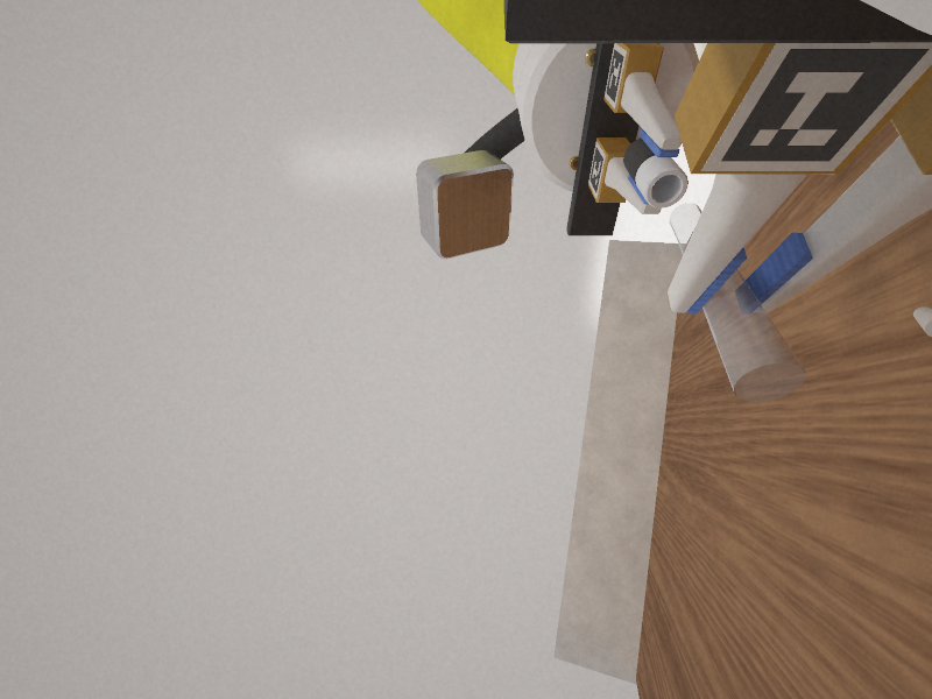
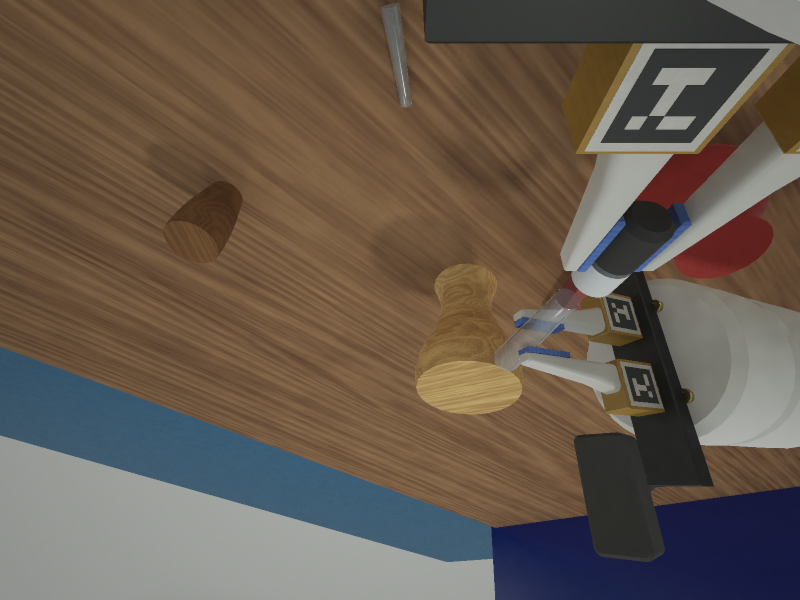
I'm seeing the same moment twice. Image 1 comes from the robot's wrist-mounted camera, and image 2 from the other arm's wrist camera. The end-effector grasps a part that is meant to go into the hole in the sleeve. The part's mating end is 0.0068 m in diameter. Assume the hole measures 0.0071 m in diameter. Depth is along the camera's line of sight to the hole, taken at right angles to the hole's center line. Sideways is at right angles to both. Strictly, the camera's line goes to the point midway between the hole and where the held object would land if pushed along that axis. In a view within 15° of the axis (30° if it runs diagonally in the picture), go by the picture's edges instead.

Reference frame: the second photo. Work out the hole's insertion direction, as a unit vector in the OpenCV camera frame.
[0.01, -0.44, -0.90]
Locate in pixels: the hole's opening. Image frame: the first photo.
(666, 189)
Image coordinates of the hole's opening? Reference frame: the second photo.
(592, 279)
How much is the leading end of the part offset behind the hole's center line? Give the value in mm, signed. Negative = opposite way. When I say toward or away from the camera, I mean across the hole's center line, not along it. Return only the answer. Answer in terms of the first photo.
+1.2
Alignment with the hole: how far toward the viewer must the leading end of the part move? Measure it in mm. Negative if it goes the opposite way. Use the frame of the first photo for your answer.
+1.2
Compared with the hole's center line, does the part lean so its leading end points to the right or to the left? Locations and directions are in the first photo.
Right
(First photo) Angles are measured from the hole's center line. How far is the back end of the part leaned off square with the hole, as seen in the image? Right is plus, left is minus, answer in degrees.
-5°
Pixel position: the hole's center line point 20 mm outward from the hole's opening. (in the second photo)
(560, 313)
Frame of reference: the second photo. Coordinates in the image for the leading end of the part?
(567, 298)
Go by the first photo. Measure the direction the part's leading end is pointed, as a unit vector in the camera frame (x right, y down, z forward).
[0.06, -0.74, 0.67]
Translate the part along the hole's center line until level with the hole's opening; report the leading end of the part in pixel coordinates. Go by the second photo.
(587, 277)
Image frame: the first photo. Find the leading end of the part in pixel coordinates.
(684, 215)
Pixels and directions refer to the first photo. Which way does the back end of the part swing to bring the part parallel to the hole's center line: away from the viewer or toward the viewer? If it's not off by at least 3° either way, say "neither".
neither
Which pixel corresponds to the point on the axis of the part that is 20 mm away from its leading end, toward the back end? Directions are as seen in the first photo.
(711, 270)
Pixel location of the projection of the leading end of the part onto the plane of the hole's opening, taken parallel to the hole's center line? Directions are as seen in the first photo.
(668, 193)
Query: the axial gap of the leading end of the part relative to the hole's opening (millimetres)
11.9
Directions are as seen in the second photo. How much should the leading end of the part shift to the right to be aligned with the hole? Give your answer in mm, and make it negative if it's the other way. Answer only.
+1.2
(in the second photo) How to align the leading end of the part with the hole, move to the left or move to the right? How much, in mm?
1.2 mm right
